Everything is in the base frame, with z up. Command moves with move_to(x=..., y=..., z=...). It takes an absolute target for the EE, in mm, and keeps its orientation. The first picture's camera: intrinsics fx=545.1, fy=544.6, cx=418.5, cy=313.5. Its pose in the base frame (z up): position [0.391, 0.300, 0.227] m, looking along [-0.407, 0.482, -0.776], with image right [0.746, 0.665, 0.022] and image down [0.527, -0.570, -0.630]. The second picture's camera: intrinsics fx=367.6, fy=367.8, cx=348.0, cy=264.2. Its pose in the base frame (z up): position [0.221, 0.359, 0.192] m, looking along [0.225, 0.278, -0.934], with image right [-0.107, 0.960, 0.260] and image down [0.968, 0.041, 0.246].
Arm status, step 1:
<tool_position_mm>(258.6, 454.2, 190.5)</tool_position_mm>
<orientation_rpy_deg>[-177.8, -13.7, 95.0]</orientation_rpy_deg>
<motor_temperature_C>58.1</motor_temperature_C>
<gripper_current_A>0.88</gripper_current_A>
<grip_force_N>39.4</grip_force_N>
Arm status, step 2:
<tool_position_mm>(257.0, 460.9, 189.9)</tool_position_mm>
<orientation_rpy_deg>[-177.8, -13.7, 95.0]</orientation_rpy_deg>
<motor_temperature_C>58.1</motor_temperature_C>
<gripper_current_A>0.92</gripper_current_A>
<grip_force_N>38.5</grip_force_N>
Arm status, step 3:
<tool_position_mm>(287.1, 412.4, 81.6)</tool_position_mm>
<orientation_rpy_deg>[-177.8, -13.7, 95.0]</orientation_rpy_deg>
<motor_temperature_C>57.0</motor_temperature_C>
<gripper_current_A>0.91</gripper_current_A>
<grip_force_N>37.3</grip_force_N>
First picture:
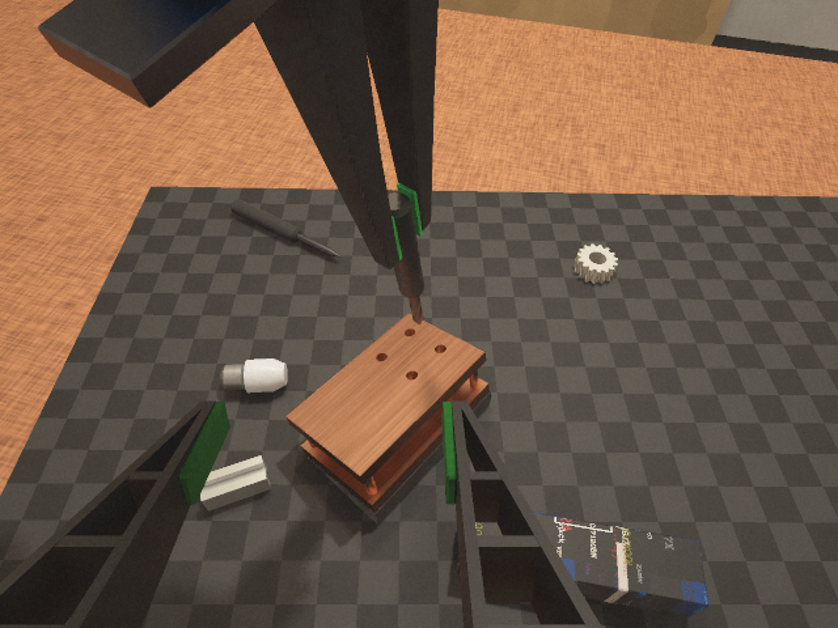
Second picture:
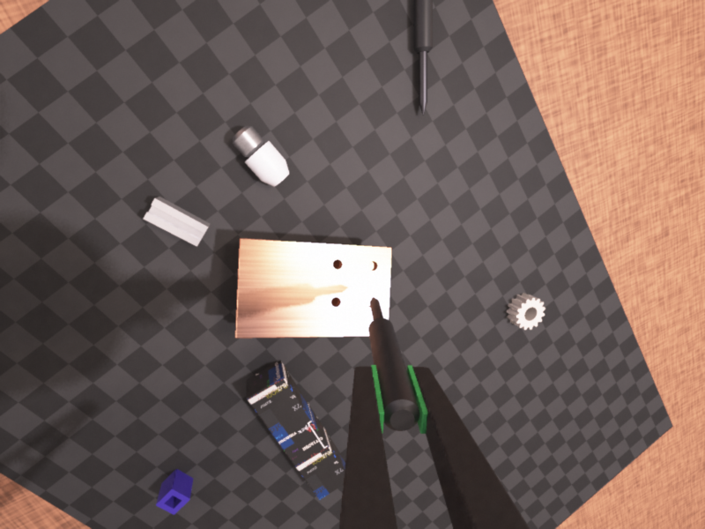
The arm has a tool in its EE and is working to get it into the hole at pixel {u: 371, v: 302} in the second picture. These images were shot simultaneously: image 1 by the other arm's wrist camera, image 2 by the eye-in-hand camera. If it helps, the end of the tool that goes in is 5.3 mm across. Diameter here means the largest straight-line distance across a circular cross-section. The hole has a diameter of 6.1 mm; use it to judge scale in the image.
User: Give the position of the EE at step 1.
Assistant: (258.6, 454.2, 190.5)
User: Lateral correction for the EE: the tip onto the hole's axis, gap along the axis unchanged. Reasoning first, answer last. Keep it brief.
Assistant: Now at (287.1, 412.4, 81.6)
Move by (5.0, 6.4, 1.2)
x: 287.1 + 5.0 = 292.1
y: 412.4 + 6.4 = 418.8
z: 81.6 + 1.2 = 82.8
=> move_to(x=292.1, y=418.8, z=82.8)
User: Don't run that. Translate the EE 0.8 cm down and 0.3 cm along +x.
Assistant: move_to(x=290.1, y=412.4, z=73.6)
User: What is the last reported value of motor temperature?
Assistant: 57.0 C
